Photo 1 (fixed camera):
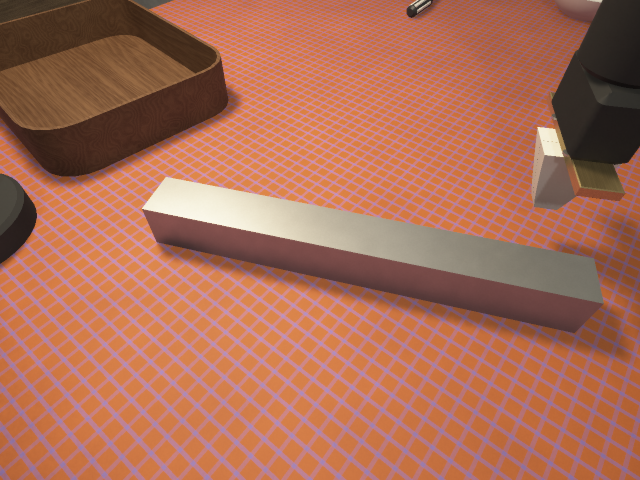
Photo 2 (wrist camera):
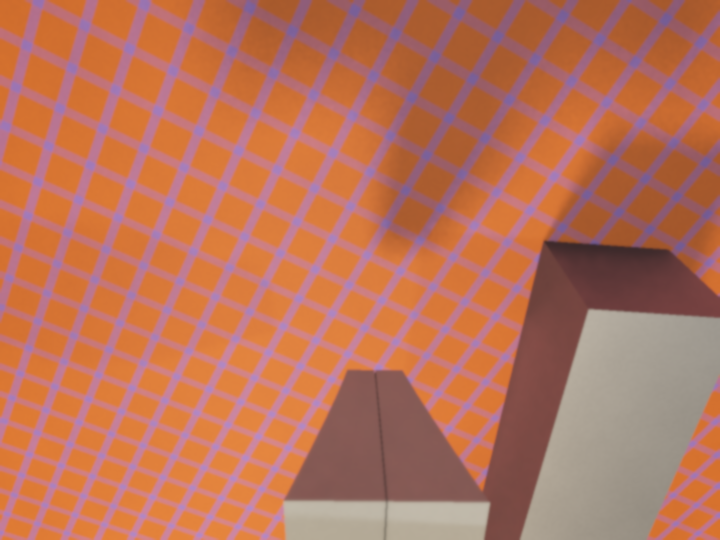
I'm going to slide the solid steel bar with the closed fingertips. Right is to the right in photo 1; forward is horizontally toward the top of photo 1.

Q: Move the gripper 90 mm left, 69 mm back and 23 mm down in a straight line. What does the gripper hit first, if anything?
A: The solid steel bar
